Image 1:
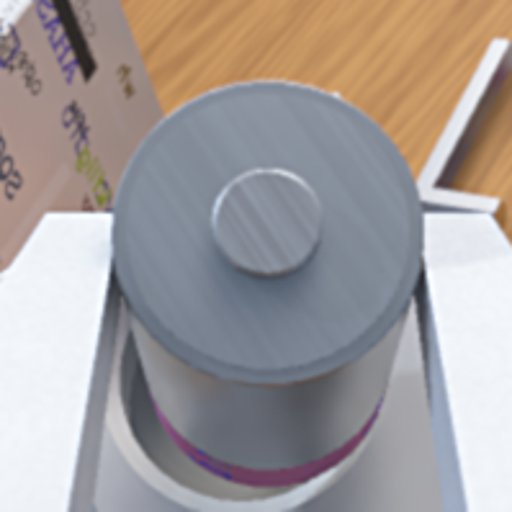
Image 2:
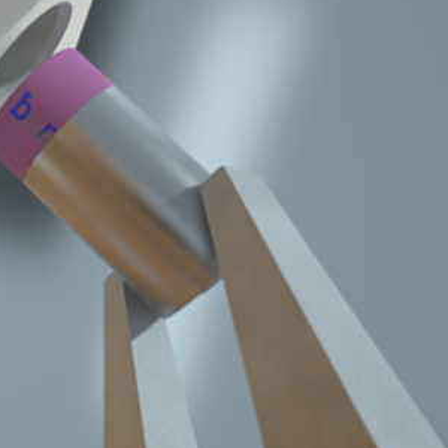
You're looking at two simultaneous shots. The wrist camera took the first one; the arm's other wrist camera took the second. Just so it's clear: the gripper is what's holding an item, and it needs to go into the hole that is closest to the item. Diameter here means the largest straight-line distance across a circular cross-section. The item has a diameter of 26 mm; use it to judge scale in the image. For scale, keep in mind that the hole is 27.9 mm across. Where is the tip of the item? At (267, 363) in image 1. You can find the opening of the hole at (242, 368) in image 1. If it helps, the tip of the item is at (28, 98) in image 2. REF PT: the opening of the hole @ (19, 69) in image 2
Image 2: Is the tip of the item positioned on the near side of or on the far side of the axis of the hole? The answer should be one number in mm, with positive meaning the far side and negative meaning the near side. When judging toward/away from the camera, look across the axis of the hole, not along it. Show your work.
Image 2: tip at (28, 98), hole at (19, 69)
Image 1: tip at (267, 363), hole at (242, 368)
Let g be the gap along the axis, d the offset away from image 2's camera, and s the offset downward in image 2
s ≈ 3.0 mm
In image 2 it looks 5.1 mm out along the axis: 0.97 g + 0.25 d = 5.1
In image 1 it looks 2.8 mm across the axis (right is positive): 0.68 d + 0.74 s = 2.8
Solving: g = 5.0 mm, d = 0.9 mm
Answer: 0.9

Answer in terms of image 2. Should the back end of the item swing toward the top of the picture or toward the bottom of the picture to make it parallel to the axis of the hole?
Up

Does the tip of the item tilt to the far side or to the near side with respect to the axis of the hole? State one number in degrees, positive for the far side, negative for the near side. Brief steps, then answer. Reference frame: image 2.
If it were straight, the item would be seen about 77° from end-on
It's seen about 76° from end-on
Its back end leans 77 - 76 = 1° to the near side, so its tip points to the far side
Answer: 1

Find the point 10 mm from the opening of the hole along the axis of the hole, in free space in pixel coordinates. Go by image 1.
(239, 341)

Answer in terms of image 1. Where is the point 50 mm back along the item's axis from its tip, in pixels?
(267, 225)

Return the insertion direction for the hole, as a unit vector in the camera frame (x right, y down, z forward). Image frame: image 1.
[0.02, 0.51, 0.86]

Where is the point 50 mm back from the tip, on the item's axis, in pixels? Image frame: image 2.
(213, 273)

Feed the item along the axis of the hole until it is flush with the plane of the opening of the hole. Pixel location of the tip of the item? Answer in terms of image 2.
(10, 82)

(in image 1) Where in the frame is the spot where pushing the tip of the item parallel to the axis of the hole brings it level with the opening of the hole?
(268, 376)

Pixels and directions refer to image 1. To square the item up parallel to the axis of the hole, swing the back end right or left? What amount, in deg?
Left, 1°
